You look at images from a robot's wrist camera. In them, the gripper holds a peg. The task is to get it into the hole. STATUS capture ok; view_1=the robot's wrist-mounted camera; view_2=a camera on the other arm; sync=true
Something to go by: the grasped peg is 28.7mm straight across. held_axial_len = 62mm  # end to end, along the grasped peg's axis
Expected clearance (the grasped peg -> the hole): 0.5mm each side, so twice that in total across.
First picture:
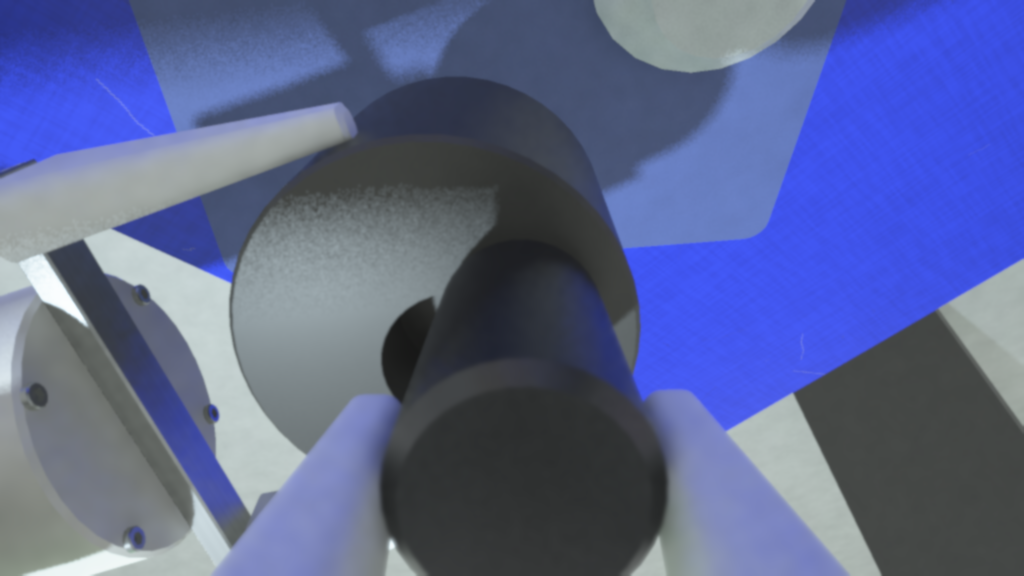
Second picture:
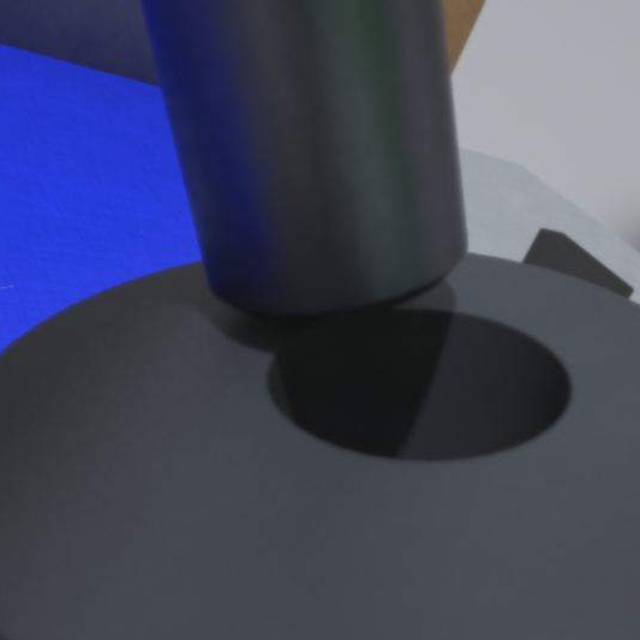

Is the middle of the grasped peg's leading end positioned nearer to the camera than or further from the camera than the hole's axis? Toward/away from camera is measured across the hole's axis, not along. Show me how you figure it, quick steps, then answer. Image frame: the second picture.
The second picture: leading end at (340,275), hole at (417,373)
The first picture: leading end at (521,316), hole at (459,364)
Let g be the gap along the axis, d the offset away from the second picture's camera, and s the offset to the right in the second picture
s ≈ -8.2 mm
In the second picture it looks 10.5 mm out along the axis: 0.87 g + 0.5 d + 0.03 s = 10.5
In the first picture it looks 9.6 mm across the axis (right is positive): 0.9 d + 0.43 s = 9.6
Solving: g = 4.0 mm, d = 14.6 mm
Final answer: further
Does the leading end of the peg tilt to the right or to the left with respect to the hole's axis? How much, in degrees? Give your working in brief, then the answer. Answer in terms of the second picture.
Leading end at (340,275)
20 mm back along its center line: (308,91)
If it were straight, that would be at (338,91)
The difference has a component of 30.3 px to the left
At about 9.94 px/mm, that's 30.3 / 9.94 = 3.0 mm
Its back end leans asin(3.0 / 20) = 9° that way, so its leading end points to the right
Final answer: 9 deg right
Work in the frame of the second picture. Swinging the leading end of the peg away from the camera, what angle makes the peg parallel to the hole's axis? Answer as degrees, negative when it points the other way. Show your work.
If it were straight, the peg would be seen about 67° from end-on
It's seen about 70° from end-on
Its back end leans 70 - 67 = 3° further from the camera, so its leading end points nearer to the camera
Final answer: 3
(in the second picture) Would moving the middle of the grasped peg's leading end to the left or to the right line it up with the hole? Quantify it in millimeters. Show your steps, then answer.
Leading end at (340,275), hole at (417,373)
Gap along the axis ≈ 4.1 mm
Pushed straight in, it lands at (340,308)
Its miss has a component of 77.7 px to the left
Scale that way ≈ 9.47 px/mm
Offset = 77.7 / 9.47 = 8.2 mm
Final answer: 8.2 mm right
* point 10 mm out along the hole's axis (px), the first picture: (455,392)
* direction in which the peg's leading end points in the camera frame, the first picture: [0.01, -0.26, 0.96]
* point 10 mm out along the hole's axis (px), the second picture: (421,280)
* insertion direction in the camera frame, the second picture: [0.00, 0.88, 0.48]
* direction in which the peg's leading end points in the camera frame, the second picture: [0.15, 0.89, 0.43]
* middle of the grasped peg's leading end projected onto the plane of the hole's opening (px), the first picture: (520,306)
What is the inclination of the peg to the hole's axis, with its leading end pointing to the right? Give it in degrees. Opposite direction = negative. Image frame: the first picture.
1
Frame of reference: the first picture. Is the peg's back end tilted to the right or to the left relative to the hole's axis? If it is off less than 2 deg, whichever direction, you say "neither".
neither
